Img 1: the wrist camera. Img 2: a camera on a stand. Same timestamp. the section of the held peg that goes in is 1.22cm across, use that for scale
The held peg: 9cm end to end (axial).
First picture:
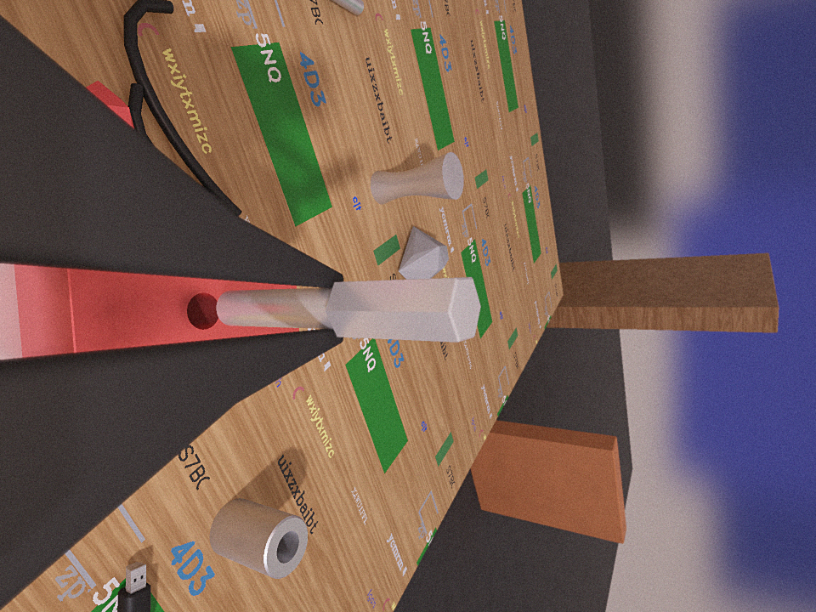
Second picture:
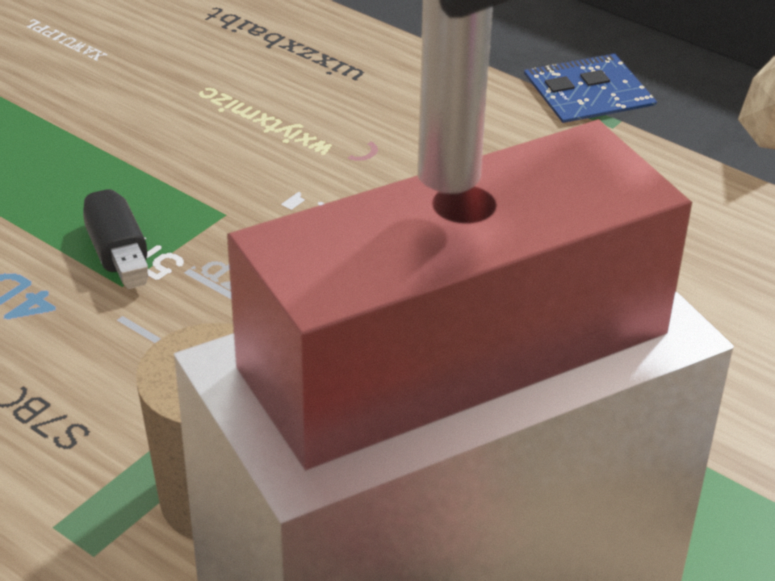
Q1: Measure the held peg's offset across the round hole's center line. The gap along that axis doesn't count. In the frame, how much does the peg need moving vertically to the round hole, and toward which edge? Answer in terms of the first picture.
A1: 1 mm, toward the bottom edge

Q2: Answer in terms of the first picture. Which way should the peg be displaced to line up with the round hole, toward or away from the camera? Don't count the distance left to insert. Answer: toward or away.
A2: toward
